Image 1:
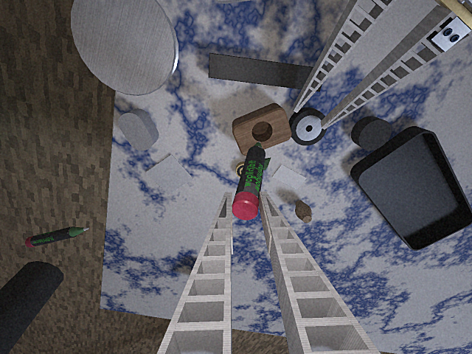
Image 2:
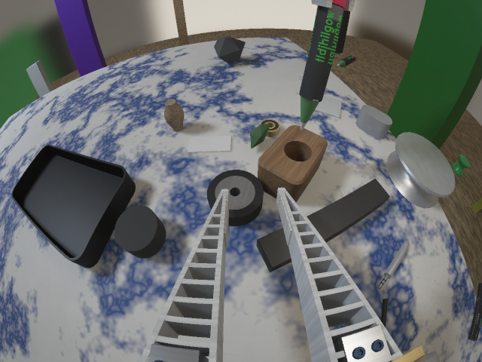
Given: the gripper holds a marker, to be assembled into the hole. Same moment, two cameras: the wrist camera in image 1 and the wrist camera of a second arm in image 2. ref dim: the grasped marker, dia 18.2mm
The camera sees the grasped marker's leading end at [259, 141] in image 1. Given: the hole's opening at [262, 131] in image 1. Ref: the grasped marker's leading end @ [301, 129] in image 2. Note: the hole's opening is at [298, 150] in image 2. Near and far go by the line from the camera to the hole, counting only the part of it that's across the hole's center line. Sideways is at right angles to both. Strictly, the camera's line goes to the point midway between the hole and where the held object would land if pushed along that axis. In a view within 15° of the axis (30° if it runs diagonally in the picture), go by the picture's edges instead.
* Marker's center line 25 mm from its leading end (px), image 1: [256, 152]
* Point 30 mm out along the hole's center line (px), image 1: [266, 140]
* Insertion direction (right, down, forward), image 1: [-0.03, -0.49, 0.87]
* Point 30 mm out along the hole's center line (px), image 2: [304, 122]
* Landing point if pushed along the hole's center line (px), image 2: [298, 143]
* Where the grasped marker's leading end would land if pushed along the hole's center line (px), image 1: [257, 137]
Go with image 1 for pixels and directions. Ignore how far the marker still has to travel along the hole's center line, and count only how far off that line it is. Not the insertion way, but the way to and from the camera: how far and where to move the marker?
3.4 mm closer to the camera
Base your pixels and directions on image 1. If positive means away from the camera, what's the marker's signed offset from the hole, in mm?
+3.4 mm
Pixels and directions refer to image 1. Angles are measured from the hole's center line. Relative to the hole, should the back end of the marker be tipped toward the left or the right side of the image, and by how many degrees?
Toward the right side, 13 degrees
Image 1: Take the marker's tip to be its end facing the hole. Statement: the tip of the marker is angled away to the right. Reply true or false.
true
